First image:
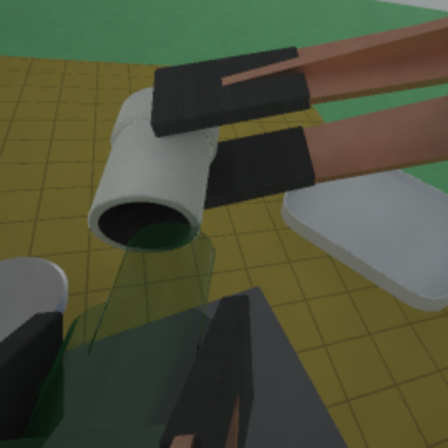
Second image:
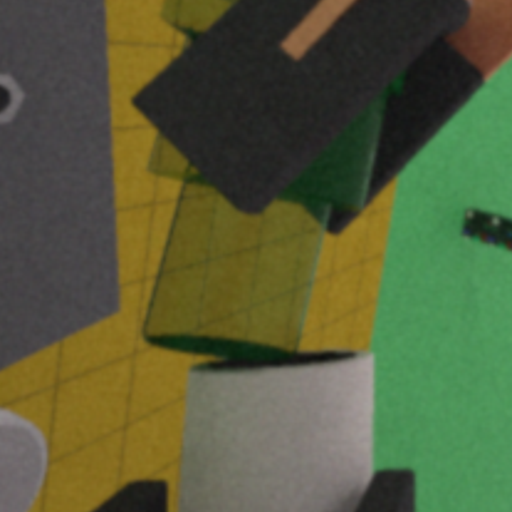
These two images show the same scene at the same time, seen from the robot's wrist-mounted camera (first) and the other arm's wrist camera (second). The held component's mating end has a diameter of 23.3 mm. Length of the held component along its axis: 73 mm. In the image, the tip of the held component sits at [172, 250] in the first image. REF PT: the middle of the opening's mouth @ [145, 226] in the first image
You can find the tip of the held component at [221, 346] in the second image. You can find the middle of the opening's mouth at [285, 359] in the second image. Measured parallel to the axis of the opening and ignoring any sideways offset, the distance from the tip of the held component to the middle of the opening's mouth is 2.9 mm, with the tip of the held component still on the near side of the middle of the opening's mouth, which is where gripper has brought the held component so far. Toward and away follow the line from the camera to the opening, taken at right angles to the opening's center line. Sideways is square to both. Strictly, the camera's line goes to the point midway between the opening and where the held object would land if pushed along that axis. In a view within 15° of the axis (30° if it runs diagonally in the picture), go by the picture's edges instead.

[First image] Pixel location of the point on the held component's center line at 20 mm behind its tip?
[152, 322]

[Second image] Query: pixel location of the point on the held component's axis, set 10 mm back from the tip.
[237, 282]

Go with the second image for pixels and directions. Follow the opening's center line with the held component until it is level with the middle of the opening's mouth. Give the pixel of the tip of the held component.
[219, 365]

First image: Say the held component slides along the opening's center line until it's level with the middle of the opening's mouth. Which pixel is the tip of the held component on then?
[174, 240]

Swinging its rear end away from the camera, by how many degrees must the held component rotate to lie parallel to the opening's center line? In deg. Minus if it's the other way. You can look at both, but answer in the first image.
+10

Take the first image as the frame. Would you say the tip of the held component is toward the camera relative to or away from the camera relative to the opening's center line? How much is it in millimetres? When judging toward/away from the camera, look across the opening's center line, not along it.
5.7 mm away

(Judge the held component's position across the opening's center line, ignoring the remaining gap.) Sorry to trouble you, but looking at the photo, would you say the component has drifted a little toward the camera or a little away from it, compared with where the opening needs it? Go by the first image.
away

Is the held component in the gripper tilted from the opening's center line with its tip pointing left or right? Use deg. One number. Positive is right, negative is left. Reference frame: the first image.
+4

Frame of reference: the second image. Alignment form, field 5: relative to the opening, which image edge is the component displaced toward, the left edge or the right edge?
Left edge

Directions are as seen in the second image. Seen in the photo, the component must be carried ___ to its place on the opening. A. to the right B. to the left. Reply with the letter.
A
